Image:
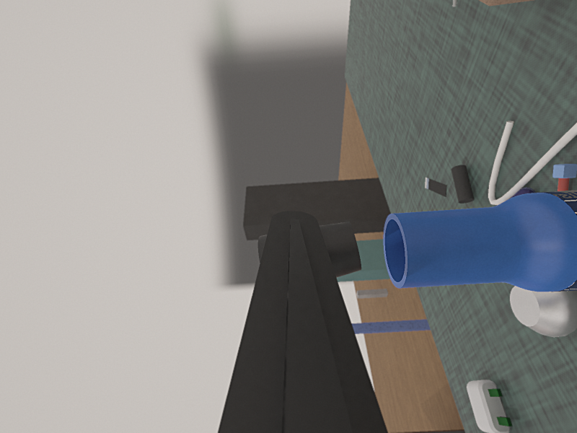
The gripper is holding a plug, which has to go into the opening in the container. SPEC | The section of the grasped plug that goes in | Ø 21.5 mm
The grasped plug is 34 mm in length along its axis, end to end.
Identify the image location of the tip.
(354, 245)
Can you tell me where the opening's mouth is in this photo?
(394, 250)
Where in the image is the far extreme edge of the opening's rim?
(385, 250)
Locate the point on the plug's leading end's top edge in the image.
(349, 221)
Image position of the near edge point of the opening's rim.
(404, 250)
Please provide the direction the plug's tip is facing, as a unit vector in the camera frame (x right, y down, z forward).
[0.97, -0.23, -0.09]
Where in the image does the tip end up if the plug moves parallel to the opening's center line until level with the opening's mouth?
(389, 243)
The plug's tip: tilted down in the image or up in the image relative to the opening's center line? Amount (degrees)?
Up, 9°
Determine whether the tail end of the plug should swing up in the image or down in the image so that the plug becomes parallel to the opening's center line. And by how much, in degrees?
Up, 9°
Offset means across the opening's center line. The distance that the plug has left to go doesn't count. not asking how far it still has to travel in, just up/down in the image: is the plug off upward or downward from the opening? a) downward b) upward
b
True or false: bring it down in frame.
True
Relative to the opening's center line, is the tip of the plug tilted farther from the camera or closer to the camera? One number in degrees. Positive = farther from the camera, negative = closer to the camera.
-5
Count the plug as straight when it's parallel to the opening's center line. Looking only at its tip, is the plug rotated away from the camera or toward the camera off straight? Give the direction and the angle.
Toward the camera, 5°
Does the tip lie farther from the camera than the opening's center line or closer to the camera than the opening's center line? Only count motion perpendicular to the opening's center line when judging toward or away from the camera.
Farther
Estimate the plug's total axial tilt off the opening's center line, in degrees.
10°
